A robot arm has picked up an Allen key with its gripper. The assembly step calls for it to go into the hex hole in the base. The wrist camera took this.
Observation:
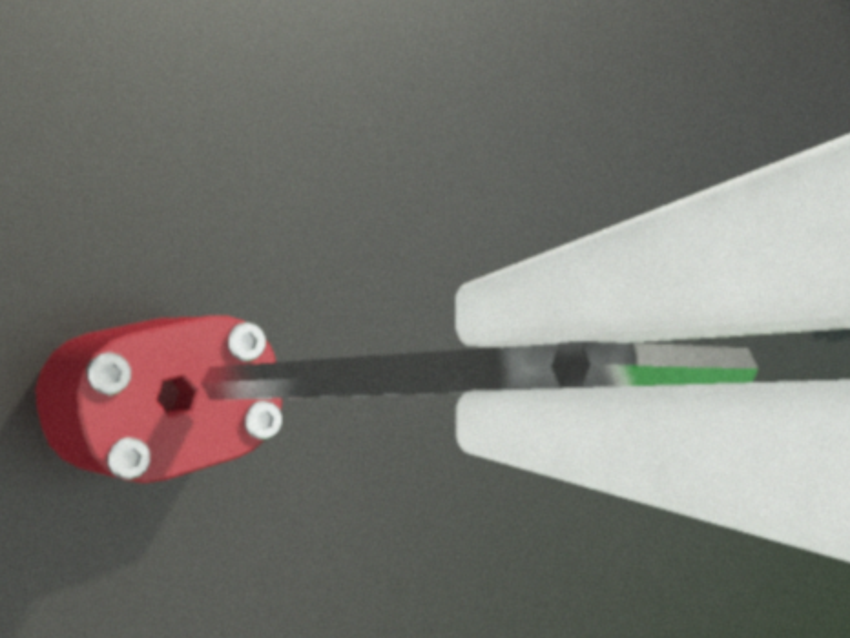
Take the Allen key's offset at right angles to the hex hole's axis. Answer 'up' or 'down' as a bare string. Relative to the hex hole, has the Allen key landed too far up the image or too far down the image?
up
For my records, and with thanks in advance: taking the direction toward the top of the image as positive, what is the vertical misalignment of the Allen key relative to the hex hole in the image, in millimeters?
+2.7 mm
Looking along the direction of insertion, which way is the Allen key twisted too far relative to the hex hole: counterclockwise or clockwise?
clockwise
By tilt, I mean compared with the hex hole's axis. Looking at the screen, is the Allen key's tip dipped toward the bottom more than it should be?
Yes
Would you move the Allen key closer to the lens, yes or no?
Yes
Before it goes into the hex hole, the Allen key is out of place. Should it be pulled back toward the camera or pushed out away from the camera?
Pulled back
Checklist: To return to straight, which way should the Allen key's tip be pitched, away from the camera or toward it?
The tip should be pitched 5° away from the camera.
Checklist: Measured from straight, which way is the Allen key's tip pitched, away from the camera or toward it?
The tip is pitched 5° toward the camera.
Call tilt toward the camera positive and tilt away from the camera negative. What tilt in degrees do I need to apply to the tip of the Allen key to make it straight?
-5°
